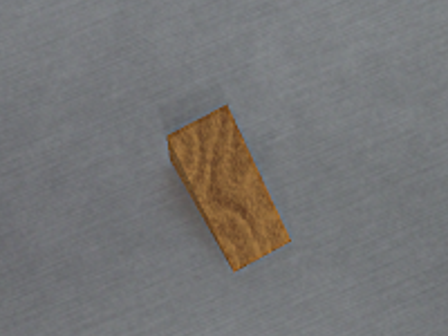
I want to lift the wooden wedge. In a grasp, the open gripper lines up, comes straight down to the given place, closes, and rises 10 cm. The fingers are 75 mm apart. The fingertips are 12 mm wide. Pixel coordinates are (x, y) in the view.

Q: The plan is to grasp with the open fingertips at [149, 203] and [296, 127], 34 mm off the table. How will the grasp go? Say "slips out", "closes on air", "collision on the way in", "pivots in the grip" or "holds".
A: closes on air
